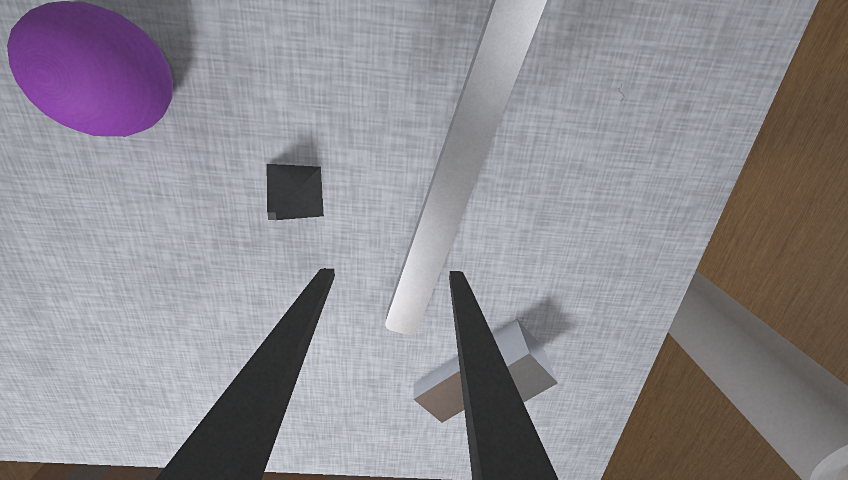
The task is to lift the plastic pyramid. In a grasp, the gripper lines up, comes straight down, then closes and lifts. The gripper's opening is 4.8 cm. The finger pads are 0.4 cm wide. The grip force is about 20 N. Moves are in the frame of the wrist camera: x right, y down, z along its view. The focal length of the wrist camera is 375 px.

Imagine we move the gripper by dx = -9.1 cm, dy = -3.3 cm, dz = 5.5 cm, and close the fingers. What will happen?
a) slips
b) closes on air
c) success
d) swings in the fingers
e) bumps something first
e
